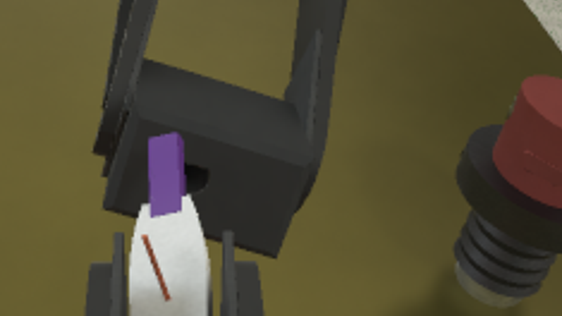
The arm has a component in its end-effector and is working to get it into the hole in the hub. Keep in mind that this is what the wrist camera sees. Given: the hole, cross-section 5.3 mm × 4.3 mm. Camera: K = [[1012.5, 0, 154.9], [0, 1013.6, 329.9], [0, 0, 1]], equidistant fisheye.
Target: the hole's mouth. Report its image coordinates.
x=190, y=176
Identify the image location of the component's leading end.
x=165, y=142
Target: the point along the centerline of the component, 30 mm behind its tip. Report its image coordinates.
x=171, y=303
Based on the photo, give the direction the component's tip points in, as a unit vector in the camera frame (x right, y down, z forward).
[-0.01, -0.74, 0.67]
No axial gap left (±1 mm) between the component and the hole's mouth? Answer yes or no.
no
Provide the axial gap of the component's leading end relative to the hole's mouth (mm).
6.9 mm
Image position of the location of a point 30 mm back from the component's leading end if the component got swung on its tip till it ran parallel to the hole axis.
x=162, y=229
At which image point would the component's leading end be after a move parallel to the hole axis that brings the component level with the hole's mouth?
x=166, y=127
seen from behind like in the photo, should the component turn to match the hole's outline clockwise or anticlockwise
clockwise
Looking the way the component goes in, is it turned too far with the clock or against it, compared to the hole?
Against it
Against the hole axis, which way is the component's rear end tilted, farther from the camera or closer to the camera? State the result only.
farther
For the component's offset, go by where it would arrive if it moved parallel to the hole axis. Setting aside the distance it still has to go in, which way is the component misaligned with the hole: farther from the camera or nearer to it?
Nearer
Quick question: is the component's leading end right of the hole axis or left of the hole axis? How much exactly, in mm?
left, 3.5 mm
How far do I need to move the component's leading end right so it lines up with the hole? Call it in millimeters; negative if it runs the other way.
3.5
